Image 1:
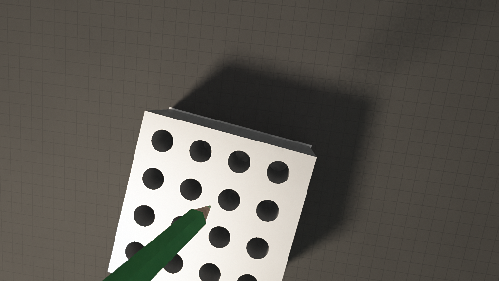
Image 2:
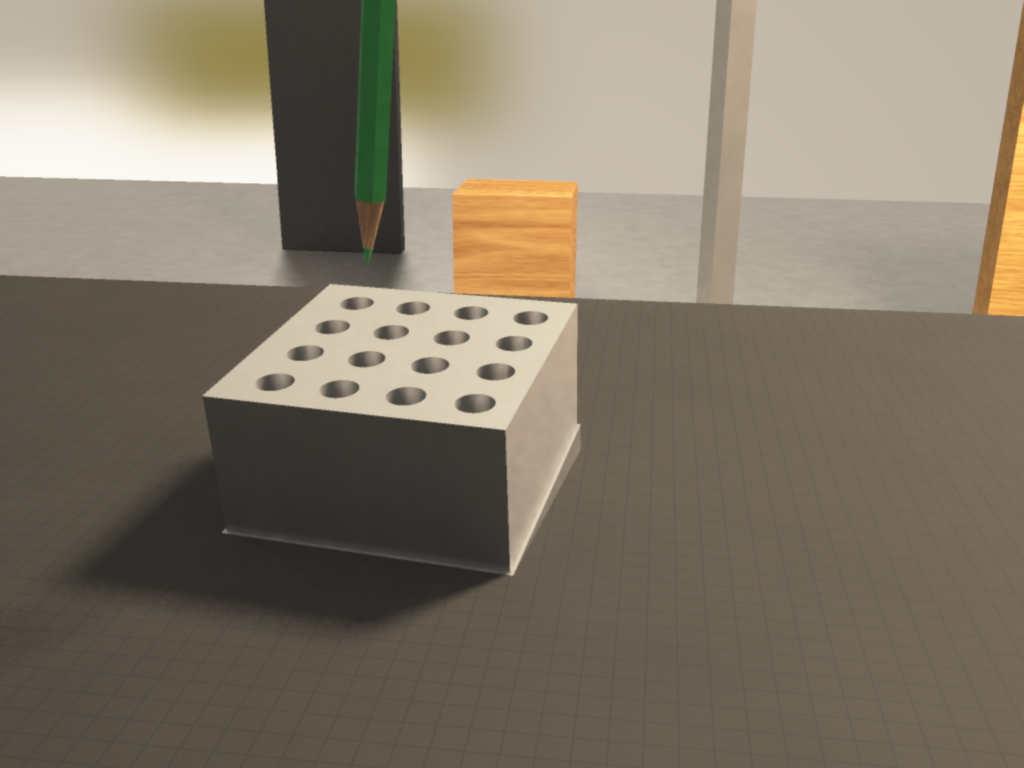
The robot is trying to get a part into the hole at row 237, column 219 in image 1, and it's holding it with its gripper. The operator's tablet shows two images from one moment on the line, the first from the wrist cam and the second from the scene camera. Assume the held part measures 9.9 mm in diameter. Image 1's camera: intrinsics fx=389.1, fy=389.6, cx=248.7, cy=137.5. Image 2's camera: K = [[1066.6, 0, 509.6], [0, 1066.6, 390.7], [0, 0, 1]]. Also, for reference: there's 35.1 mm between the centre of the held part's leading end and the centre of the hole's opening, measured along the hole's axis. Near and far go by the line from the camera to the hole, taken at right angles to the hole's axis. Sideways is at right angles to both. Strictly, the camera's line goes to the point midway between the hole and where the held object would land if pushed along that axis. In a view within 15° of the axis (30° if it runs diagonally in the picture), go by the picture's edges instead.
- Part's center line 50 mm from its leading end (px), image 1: (163, 248)
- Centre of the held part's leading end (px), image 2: (367, 262)
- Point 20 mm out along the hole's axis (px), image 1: (212, 251)
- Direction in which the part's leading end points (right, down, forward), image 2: [-0.10, 0.89, 0.44]
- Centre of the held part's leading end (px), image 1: (209, 206)
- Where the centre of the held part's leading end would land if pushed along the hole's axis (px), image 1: (221, 189)
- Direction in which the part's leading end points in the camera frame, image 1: [0.21, -0.11, 0.97]
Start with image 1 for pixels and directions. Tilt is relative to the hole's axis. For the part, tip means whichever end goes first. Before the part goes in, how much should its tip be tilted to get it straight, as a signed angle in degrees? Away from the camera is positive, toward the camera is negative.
+4°
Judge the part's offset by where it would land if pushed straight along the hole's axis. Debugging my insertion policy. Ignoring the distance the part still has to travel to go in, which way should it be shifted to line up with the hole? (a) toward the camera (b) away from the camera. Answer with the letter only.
b
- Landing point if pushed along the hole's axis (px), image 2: (377, 366)
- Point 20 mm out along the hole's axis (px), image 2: (386, 277)
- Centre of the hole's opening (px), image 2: (390, 332)
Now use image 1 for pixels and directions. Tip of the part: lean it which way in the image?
Left
